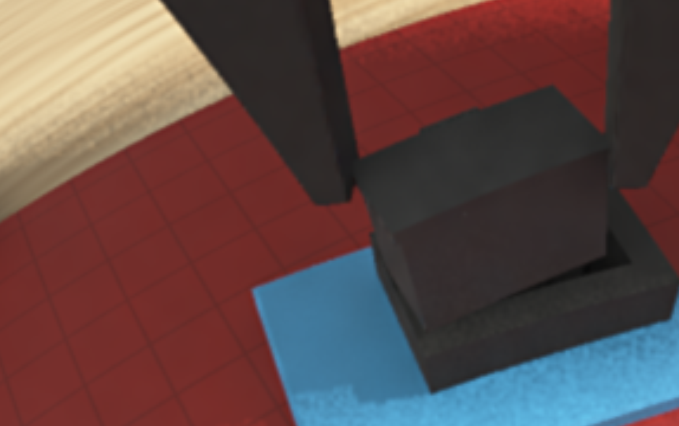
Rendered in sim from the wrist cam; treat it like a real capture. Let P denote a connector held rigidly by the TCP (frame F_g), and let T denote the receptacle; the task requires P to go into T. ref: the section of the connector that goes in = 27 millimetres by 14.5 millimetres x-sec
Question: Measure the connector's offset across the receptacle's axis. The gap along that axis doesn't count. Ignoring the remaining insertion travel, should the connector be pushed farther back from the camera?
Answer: Yes.
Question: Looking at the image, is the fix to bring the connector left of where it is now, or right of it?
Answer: The fix is to bring it right.
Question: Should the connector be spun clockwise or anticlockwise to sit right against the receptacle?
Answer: clockwise
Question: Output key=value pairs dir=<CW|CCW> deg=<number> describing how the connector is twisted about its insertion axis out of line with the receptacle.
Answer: dir=CCW deg=5.0
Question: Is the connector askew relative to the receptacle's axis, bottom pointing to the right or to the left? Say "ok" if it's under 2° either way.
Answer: Right
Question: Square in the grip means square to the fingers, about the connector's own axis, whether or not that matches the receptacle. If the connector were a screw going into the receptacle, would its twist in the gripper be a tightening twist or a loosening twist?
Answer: It would be a loosening twist of 26.3 degrees.
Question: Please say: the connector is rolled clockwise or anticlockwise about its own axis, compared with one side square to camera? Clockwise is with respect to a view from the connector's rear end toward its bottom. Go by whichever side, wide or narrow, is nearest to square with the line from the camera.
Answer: Anticlockwise
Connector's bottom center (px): x=494, y=259
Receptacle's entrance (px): x=523, y=251
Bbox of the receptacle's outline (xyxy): [414, 197, 632, 316]
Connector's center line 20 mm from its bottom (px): x=478, y=155
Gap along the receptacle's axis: 2 mm
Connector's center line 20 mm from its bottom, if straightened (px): x=494, y=152
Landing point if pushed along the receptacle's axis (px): x=494, y=266
